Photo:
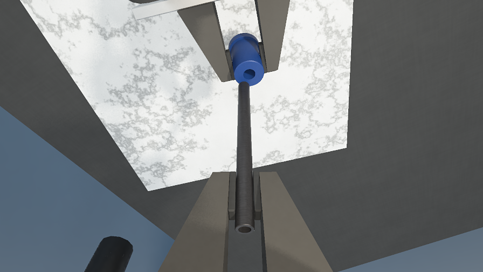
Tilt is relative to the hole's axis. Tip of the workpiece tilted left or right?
Right
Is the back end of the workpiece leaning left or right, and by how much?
Left, 5°
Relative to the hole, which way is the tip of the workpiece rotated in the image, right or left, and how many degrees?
Right, 5 degrees
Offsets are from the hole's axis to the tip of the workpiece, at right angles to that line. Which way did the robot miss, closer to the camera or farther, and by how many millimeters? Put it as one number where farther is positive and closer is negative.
+6.7 mm
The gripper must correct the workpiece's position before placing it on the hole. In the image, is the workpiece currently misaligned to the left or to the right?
To the left
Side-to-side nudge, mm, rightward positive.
4.4 mm
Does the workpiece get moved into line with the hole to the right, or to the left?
right
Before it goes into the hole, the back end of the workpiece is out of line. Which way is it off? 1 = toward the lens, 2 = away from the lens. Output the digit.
1
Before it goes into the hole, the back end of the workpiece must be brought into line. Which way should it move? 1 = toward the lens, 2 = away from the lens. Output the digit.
2
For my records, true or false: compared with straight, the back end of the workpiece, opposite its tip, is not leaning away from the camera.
True
